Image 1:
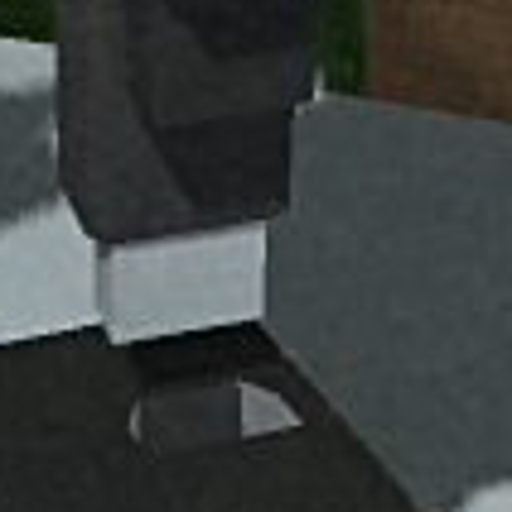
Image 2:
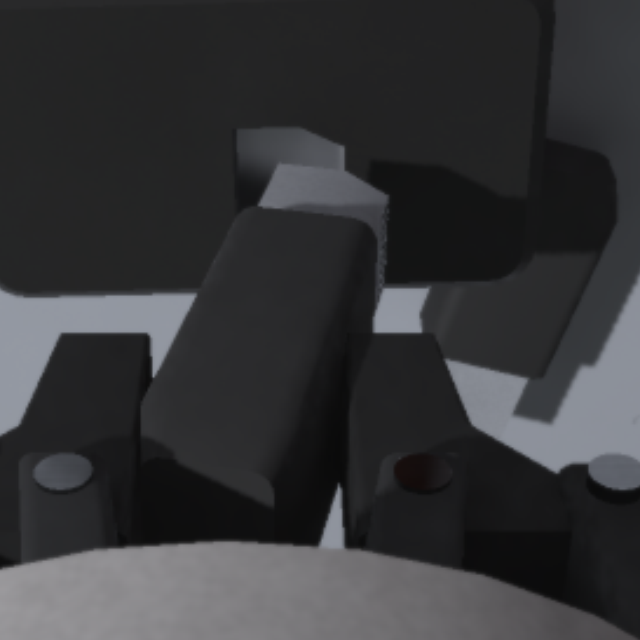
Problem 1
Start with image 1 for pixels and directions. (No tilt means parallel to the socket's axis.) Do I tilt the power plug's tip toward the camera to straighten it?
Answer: Yes.

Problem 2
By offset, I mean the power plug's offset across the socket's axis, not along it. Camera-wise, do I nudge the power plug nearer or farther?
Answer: nearer

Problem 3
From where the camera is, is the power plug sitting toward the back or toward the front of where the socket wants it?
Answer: back

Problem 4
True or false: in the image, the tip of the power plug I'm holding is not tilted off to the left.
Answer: False

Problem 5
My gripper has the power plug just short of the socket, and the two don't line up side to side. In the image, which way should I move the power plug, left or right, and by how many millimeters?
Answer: Right, 2.9 mm

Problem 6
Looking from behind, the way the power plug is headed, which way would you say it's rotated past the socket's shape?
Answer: Clockwise.
